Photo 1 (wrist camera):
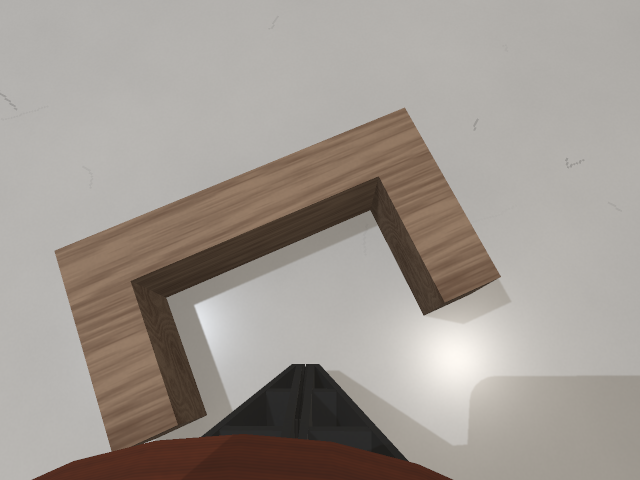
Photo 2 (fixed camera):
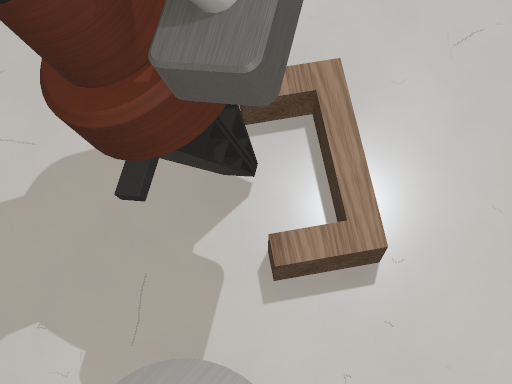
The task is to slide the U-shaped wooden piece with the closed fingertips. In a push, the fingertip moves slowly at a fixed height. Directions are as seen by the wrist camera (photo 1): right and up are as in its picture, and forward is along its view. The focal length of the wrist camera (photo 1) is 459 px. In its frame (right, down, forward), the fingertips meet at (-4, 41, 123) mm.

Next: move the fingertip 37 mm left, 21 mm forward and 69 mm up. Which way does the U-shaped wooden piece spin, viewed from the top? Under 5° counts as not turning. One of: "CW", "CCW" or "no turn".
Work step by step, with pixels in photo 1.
The push goes from (305, 394) to (190, 151).
In photo 1, it goes mostly up.
The center of mass is at (269, 251).
The push's line passes left of the center of mass.
Pushing up, left of the center of mass, turns it clockwise.
Answer: CW
